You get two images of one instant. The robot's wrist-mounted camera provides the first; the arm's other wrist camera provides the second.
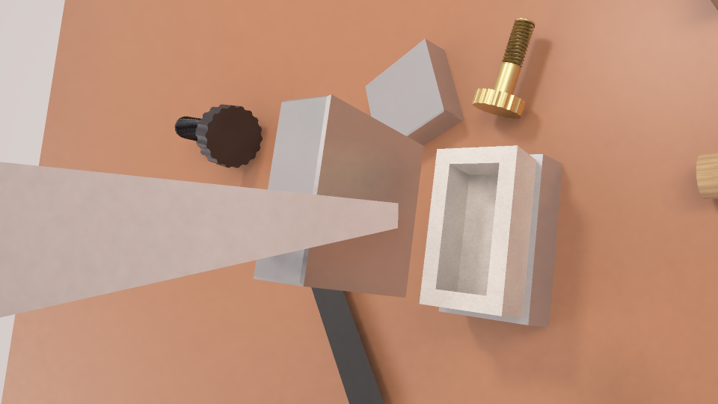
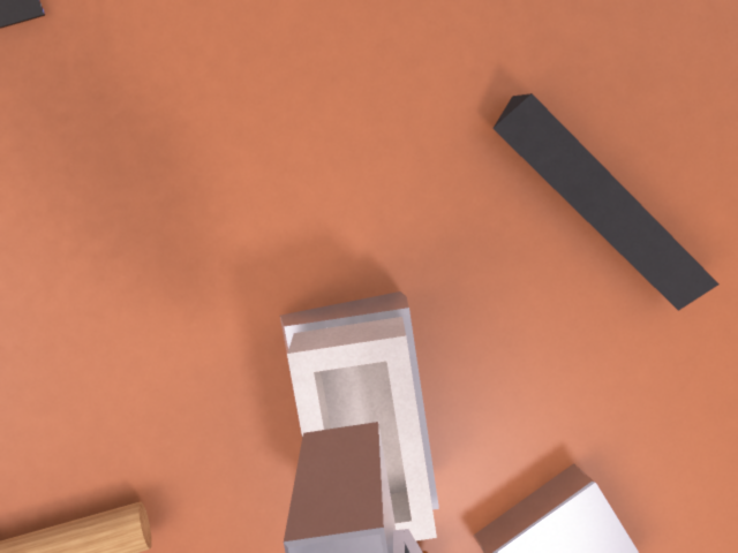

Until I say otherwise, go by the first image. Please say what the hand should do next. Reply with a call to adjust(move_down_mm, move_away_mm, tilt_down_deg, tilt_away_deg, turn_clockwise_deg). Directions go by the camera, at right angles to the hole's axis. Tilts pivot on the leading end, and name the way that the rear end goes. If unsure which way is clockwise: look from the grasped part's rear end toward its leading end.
adjust(-4.9, 1.8, 0, 0, 0)
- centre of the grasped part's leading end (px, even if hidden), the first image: [392, 219]
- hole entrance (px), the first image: [467, 226]
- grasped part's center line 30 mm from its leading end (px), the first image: [317, 195]
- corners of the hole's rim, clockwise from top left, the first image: [449, 163], [499, 162], [486, 295], [435, 289]
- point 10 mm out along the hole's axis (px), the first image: [453, 221]
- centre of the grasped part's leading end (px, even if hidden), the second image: [357, 520]
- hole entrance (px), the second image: [363, 448]
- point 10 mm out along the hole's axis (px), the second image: [363, 466]
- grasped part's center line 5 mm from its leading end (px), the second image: [357, 534]
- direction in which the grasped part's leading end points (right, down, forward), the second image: [-0.01, -0.20, 0.98]
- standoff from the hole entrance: 44.2 mm
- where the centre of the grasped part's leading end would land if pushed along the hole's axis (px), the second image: [358, 428]
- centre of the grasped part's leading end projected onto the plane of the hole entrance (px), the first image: [466, 242]
